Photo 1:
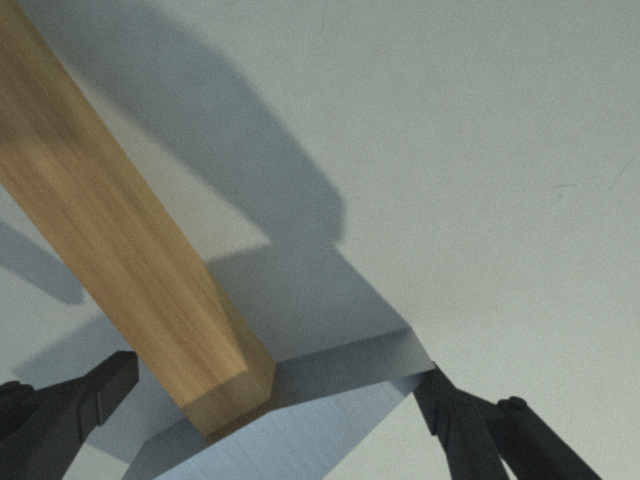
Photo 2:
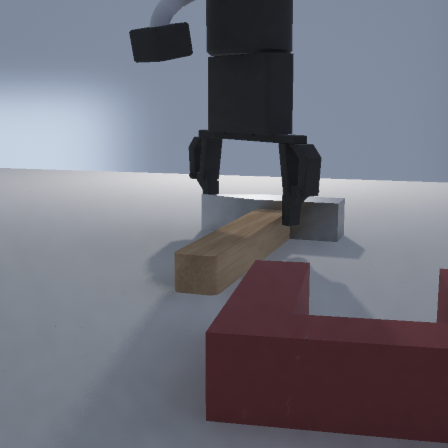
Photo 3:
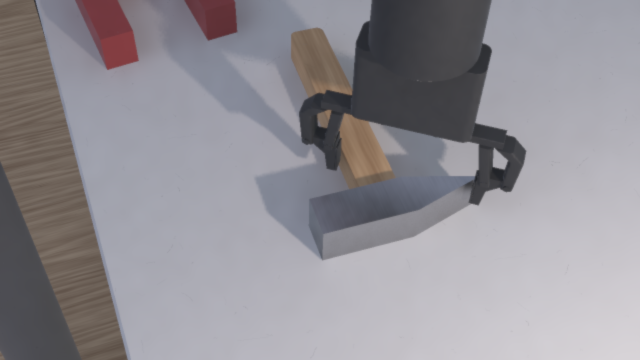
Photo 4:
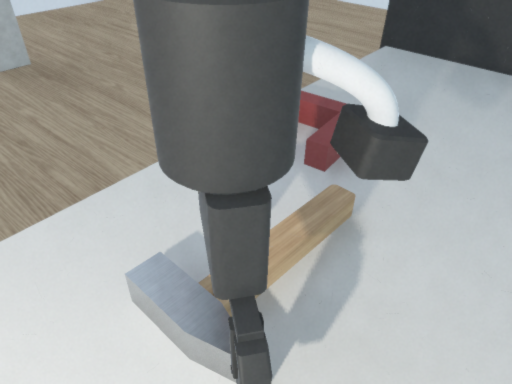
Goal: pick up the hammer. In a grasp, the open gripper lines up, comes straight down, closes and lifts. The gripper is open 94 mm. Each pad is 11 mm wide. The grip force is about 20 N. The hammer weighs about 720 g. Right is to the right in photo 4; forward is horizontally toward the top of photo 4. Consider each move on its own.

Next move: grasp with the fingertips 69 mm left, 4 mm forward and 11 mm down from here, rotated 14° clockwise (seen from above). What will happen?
It slips out as the fingers close.

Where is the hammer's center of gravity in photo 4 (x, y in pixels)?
[197, 306]

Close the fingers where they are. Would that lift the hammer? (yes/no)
no
